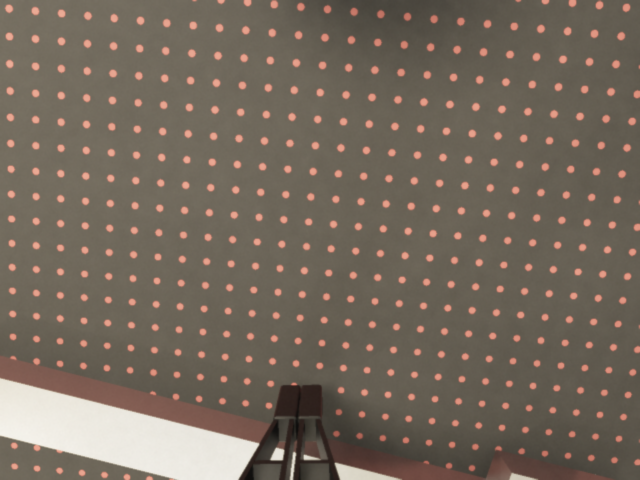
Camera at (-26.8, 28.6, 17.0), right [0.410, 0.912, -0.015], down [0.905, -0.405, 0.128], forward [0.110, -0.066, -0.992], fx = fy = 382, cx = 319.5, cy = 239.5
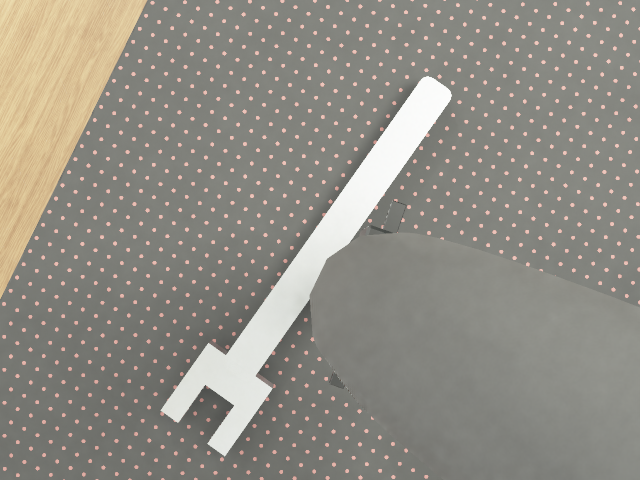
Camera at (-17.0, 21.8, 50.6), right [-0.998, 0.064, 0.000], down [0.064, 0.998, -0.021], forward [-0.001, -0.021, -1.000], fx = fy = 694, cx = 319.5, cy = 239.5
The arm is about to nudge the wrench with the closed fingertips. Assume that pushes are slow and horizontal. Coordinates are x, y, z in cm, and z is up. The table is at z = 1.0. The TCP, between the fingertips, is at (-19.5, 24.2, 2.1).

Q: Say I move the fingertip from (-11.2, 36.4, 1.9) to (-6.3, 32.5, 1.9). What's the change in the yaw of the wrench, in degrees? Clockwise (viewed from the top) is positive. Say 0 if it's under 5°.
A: 14
